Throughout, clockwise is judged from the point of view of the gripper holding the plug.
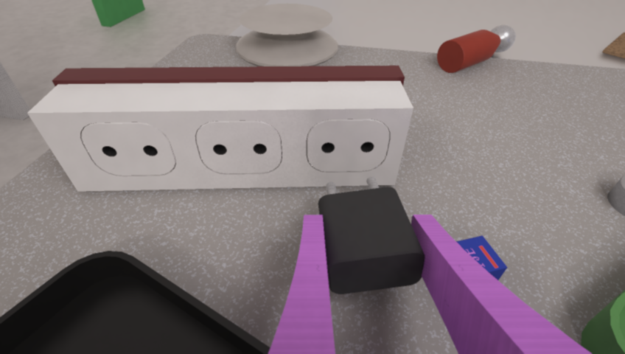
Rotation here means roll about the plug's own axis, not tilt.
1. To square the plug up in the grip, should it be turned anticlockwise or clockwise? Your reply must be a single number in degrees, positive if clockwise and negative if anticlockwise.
6
